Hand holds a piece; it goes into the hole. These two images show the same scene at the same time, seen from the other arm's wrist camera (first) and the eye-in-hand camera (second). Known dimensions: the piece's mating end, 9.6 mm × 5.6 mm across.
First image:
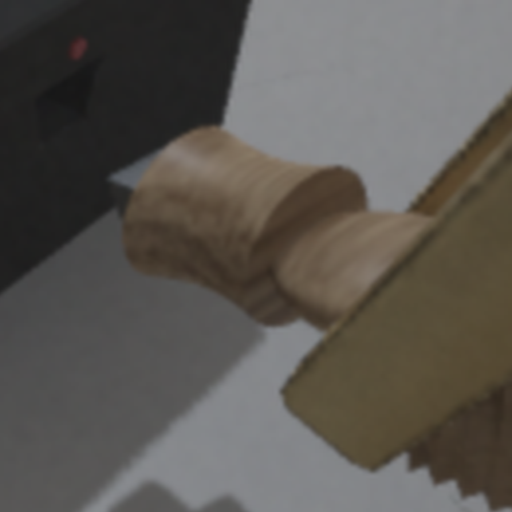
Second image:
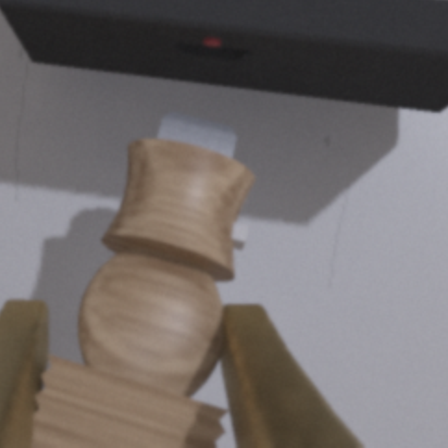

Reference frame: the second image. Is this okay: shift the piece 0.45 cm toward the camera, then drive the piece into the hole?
No. Swing the piece's back end 7° right and 14° away from the camera, pivoting on its tip. Then make that move, and guide it straight in.
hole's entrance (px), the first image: (67, 103)
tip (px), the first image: (137, 184)
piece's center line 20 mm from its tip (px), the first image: (329, 255)
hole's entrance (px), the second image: (210, 52)
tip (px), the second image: (199, 125)
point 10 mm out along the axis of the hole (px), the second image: (201, 129)
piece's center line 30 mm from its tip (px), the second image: (142, 360)
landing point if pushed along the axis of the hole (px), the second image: (207, 60)
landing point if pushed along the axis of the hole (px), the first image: (60, 144)
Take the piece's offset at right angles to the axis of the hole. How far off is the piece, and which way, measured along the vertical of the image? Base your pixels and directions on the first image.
3.6 mm toward the bottom
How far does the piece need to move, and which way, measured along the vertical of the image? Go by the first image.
3.6 mm toward the top
